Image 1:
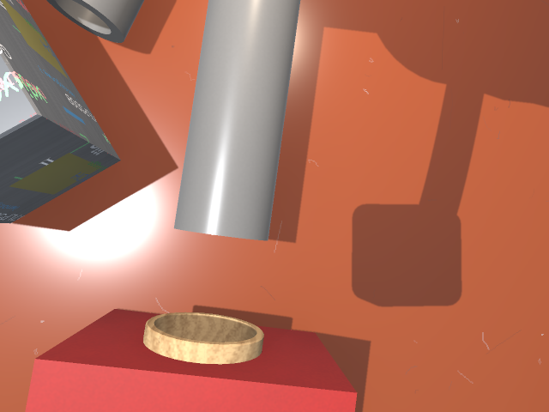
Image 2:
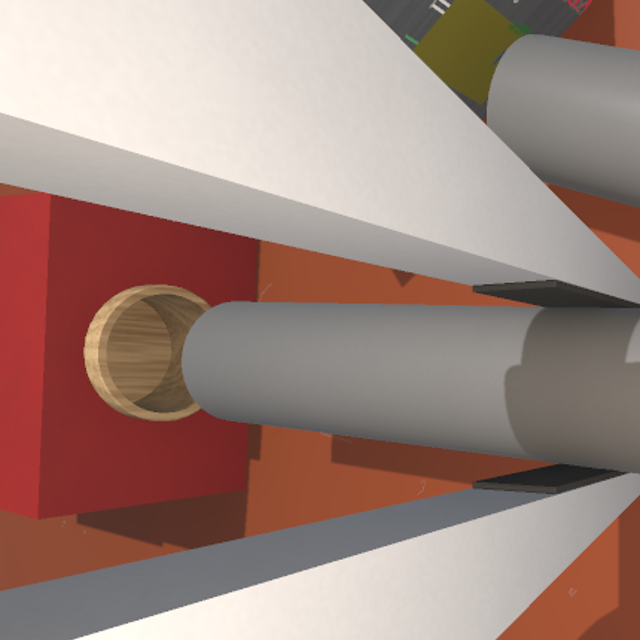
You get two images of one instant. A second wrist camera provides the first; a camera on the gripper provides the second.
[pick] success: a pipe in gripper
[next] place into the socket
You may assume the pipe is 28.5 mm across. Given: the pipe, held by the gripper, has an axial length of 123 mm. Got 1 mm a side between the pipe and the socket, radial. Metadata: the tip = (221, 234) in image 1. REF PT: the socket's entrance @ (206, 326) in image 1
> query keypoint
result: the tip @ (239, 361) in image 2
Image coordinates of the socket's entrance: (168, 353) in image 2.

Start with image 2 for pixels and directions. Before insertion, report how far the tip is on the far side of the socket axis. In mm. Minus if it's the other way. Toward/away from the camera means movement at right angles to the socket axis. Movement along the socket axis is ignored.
-0.8
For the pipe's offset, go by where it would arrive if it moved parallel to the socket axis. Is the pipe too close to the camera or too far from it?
Too close
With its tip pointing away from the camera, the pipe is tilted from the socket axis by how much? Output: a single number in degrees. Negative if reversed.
0
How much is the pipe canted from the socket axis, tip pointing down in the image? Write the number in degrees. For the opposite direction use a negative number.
0
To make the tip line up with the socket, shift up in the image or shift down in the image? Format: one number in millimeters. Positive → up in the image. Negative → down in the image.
0.4
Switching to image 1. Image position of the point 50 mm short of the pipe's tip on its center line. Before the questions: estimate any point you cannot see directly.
(244, 76)
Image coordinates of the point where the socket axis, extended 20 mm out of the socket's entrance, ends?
(216, 260)
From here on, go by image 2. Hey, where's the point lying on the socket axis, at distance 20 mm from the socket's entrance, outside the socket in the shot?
(220, 358)
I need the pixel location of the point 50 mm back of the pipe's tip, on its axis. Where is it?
(399, 373)
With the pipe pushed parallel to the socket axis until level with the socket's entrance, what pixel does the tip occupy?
(165, 355)
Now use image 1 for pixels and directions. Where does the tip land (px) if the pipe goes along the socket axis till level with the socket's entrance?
(207, 327)
